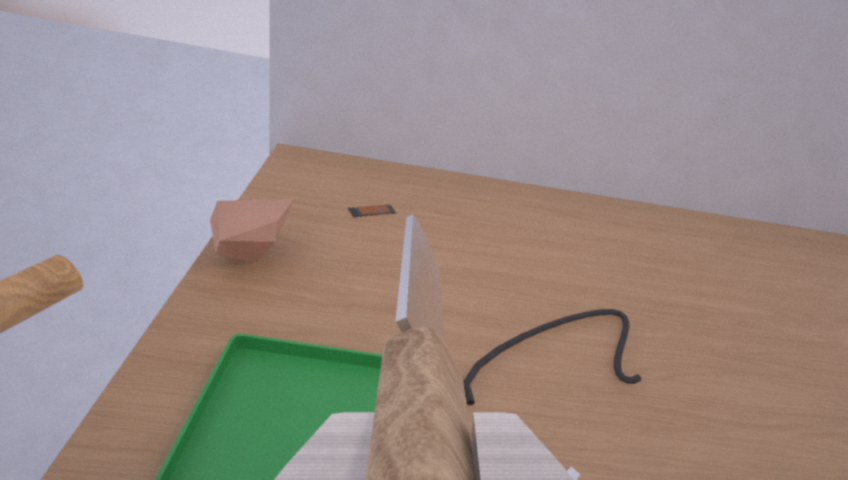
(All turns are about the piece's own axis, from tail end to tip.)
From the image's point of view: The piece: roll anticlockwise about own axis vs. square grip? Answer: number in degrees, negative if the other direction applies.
+25.0
